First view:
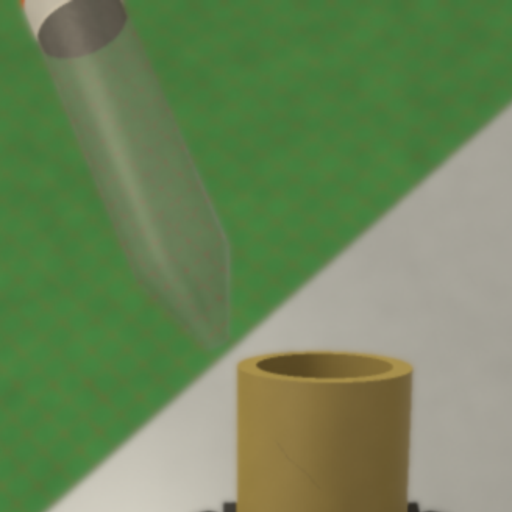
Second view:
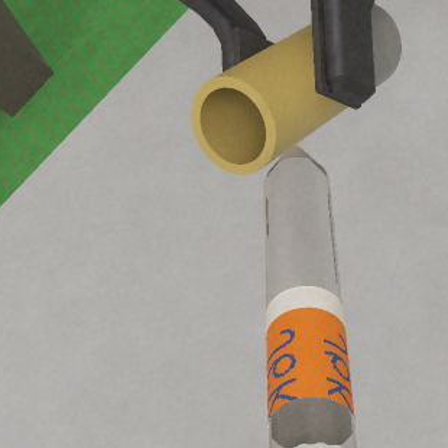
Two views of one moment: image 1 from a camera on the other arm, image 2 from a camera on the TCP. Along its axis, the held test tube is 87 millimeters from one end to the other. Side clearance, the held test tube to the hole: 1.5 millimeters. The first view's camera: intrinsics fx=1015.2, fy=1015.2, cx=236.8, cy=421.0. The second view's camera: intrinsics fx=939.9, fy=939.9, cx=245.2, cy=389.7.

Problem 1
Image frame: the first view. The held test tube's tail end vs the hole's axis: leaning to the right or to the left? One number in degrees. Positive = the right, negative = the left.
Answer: -23
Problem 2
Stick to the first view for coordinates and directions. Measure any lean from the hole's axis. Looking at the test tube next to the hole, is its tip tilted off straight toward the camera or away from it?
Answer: Its tip is tilted off toward the camera.
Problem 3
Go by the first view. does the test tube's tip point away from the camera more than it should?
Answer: no
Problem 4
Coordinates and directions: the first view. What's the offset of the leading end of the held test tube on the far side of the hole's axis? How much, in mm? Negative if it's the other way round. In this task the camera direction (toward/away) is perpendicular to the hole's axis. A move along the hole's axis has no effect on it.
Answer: 7.4
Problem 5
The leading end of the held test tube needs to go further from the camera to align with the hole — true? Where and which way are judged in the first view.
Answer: No
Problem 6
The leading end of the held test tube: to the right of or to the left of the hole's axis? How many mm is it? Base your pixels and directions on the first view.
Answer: 11.7 mm left
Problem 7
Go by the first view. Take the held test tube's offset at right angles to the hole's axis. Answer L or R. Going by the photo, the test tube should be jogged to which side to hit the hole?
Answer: R
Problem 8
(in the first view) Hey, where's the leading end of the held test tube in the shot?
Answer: (217, 344)
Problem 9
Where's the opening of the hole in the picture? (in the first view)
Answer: (324, 365)
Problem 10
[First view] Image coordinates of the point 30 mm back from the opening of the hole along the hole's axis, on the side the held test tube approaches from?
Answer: (330, 66)
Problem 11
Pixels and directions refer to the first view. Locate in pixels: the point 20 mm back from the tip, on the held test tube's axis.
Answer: (152, 191)
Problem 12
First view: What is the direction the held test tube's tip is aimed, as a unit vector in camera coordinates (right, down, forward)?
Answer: [0.38, 0.91, -0.18]
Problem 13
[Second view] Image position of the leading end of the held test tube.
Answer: (294, 152)
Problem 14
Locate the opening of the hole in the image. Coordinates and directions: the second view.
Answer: (232, 126)
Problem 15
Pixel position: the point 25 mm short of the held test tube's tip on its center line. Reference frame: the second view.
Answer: (300, 239)
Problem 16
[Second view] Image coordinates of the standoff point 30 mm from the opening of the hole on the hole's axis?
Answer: (133, 189)
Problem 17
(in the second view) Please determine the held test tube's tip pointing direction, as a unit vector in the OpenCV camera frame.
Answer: [0.00, -0.74, 0.68]
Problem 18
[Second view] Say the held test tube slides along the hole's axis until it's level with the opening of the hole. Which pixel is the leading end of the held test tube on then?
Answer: (297, 150)
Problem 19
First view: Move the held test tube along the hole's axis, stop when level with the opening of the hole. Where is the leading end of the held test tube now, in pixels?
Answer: (217, 352)
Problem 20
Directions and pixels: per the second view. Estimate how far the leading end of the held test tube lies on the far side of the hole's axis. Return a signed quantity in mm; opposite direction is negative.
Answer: -9.7
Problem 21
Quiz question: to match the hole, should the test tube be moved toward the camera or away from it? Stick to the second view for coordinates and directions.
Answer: Away from it
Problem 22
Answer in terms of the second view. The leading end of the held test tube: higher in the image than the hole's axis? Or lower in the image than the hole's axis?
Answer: Lower
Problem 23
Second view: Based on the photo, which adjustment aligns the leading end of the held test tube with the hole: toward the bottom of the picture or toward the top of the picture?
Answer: Up
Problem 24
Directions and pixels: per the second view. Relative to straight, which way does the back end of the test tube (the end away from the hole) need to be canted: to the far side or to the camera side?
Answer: Far side
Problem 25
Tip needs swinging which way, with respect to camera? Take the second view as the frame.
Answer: Toward the camera.
